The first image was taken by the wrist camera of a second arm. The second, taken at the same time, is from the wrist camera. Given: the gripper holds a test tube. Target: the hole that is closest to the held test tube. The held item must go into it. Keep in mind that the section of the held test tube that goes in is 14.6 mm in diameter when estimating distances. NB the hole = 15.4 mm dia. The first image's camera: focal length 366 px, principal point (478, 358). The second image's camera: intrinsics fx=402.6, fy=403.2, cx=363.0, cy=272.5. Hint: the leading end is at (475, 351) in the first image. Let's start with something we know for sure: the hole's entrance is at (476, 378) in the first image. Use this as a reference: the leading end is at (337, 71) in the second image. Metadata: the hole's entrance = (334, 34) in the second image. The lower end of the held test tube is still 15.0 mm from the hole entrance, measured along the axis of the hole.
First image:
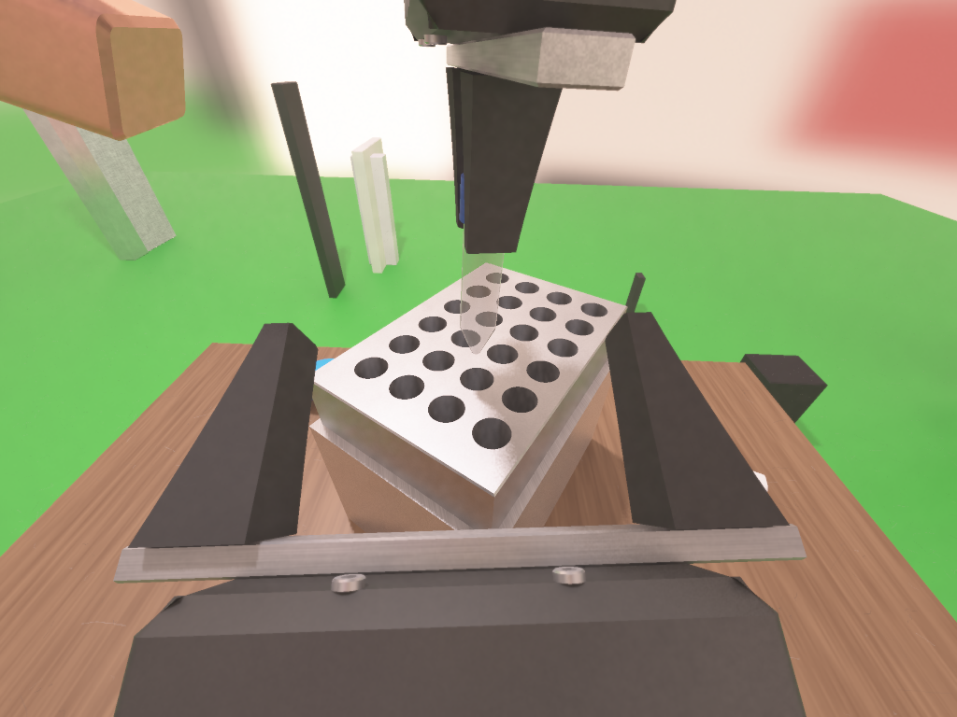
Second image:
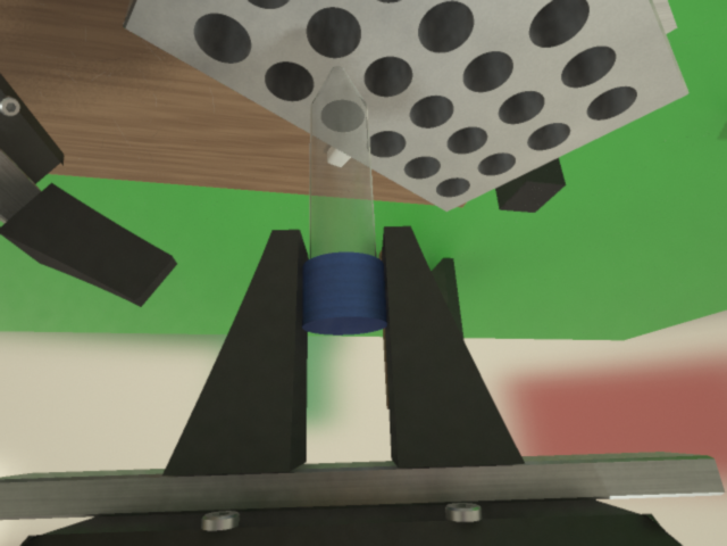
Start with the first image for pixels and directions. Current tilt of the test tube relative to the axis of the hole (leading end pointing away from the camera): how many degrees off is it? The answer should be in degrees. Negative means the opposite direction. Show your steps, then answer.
Leading end at (475, 351)
30 mm back along its center line: (480, 288)
If it were straight, that would be at (477, 288)
The difference has a component of 0.8 px away from the camera
At about 1.31 px/mm, that's 0.8 / 1.31 = 0.6 mm
Its back end leans asin(0.6 / 30) = 1° that way, so its leading end points toward the camera
=> -1
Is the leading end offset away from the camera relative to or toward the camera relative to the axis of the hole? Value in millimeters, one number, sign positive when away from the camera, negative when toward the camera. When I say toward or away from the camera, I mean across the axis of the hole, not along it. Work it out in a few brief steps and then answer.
The first image: leading end at (475, 351), hole at (476, 378)
The second image: leading end at (337, 71), hole at (334, 34)
Let g be the gap along the axis, d the offset away from the first image's camera, and s the offset to the right in the first image
s ≈ -0.7 mm
In the first image it looks 11.6 mm out along the axis: 0.73 g + 0.68 d = 11.6
In the second image it looks 0.9 mm across the axis (right is positive): 0.99 d - 0.1 s = 0.9
Solving: g = 15.1 mm, d = 0.8 mm
=> 0.8
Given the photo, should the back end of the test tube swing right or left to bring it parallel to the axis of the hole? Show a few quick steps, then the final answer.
Leading end at (475, 351)
30 mm back along its center line: (480, 288)
If it were straight, that would be at (477, 288)
The difference has a component of 3.6 px right
At about 2.67 px/mm, that's 3.6 / 2.67 = 1.3 mm
Its back end leans asin(1.3 / 30) = 2° that way, so its leading end points left
=> Left
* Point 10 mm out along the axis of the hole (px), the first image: (477, 361)
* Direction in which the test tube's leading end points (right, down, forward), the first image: [-0.06, 0.78, 0.62]
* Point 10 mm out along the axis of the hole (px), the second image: (334, 60)
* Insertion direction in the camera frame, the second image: [-0.03, -0.92, 0.38]
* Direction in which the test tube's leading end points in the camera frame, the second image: [-0.04, -0.94, 0.34]
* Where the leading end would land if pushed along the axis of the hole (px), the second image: (337, 32)
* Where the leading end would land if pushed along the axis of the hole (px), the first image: (475, 377)
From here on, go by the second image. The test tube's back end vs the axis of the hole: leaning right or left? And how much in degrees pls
Right, 1°
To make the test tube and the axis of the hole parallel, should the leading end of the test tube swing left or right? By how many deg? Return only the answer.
Right, 1°
